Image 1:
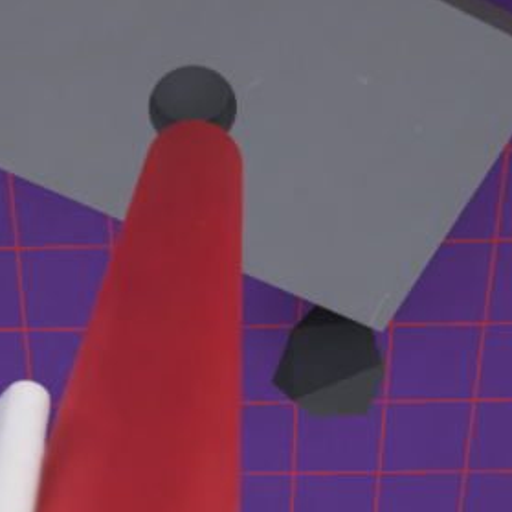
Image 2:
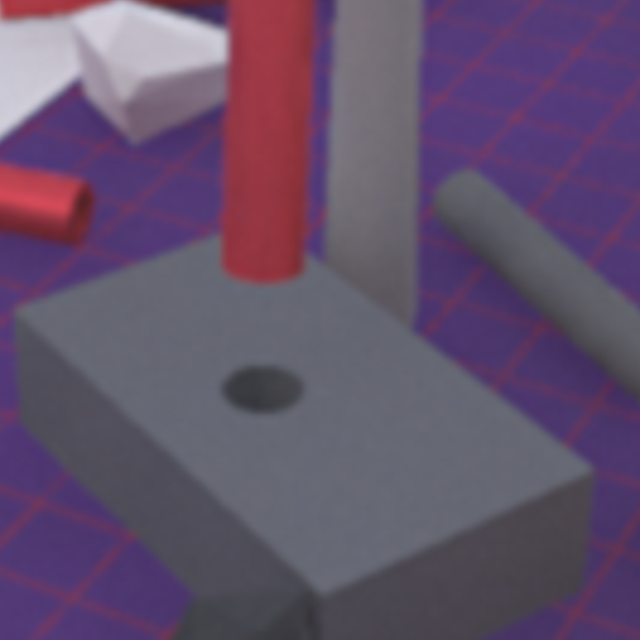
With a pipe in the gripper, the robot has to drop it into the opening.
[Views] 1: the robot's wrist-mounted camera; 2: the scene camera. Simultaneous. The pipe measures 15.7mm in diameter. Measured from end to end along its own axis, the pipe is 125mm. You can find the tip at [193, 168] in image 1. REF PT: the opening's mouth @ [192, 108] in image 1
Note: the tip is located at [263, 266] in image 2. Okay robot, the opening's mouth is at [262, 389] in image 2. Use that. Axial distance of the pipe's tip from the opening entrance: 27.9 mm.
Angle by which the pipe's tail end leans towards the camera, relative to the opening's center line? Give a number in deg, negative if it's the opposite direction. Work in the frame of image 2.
-9
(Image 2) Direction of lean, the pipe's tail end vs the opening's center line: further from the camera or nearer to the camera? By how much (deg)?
Further, 9°
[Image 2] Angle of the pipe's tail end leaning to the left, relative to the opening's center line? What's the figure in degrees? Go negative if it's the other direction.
-1
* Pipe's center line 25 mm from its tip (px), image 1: [186, 213]
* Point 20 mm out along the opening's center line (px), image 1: [193, 150]
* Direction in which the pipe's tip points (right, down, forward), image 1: [0.08, -0.35, 0.93]
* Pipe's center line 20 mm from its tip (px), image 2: [266, 166]
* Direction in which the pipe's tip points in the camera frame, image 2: [-0.02, 0.93, 0.36]
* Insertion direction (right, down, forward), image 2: [0.01, 0.87, 0.50]
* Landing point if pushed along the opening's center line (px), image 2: [262, 388]
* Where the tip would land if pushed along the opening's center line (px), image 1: [192, 108]
